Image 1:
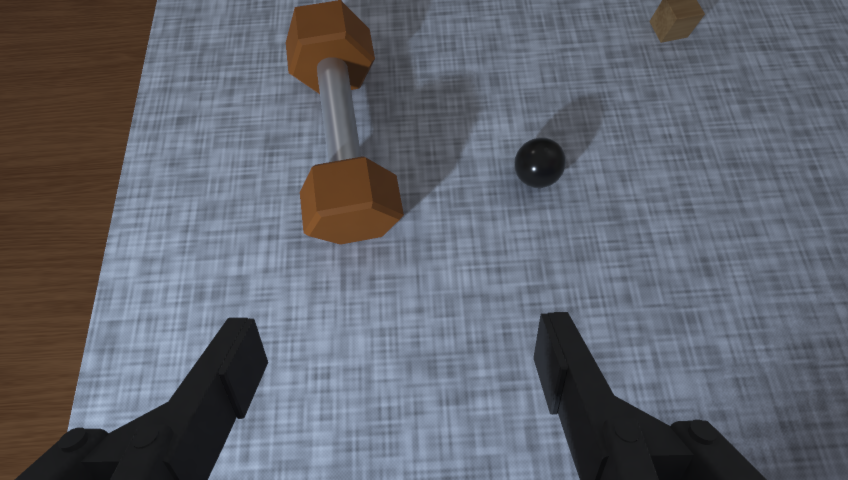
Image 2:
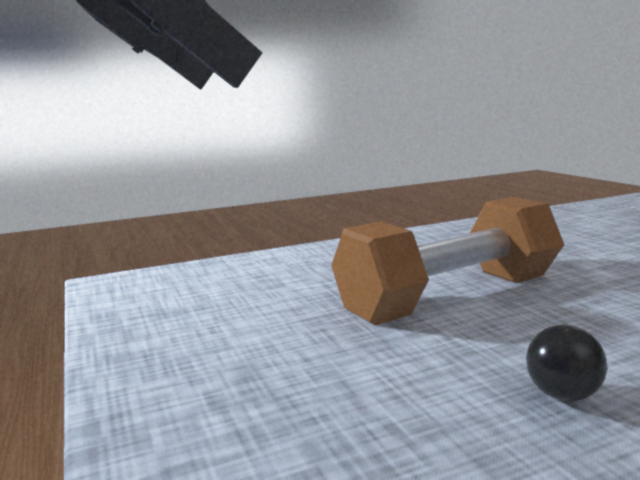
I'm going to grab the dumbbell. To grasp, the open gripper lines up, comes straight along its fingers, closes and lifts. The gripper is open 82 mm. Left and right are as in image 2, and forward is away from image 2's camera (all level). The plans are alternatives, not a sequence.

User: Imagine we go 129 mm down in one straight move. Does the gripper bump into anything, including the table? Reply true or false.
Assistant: false

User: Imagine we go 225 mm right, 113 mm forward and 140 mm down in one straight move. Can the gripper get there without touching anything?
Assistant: No.

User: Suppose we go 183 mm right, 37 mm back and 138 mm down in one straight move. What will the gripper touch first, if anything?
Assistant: Nothing
